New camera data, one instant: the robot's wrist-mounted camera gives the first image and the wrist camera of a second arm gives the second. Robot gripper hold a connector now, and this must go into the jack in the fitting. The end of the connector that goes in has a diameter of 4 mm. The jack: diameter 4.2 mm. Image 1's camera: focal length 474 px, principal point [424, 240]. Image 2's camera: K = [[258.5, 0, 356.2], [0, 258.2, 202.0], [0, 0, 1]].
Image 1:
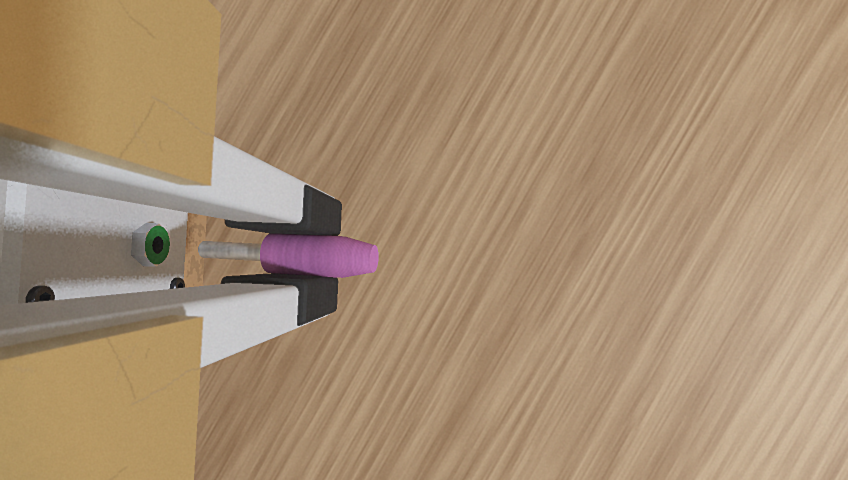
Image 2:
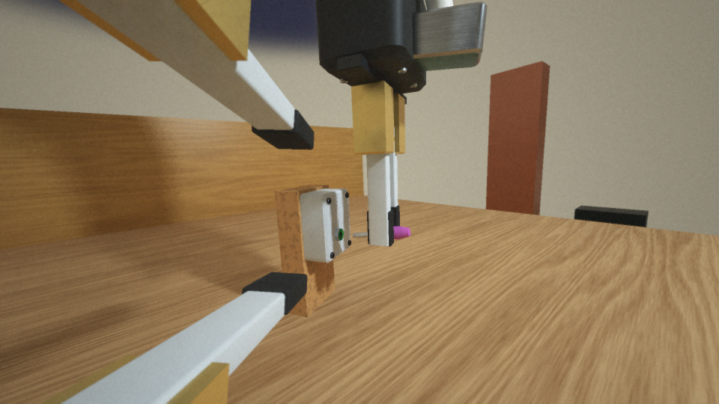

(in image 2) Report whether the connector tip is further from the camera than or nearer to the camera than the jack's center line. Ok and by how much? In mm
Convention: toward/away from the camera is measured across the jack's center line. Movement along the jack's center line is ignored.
Nearer, 0.6 mm
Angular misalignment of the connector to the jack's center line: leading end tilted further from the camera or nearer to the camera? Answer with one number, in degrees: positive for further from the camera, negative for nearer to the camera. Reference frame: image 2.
3
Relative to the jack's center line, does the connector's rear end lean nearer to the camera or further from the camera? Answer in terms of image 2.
Nearer
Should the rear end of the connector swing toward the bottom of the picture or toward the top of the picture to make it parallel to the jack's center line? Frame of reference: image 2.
Down
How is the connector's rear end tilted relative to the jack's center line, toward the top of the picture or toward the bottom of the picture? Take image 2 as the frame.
Up
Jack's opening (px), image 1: [157, 245]
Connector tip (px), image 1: [201, 249]
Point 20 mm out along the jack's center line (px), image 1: [239, 248]
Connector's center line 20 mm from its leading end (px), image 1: [279, 253]
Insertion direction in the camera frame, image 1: [-1.00, -0.04, 0.08]
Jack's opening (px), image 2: [340, 234]
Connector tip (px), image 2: [353, 235]
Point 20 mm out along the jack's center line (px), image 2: [365, 236]
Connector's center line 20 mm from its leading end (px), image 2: [378, 234]
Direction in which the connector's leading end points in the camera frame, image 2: [-0.90, 0.12, 0.42]
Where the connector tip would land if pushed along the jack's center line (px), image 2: [340, 234]
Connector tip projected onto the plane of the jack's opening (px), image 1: [157, 247]
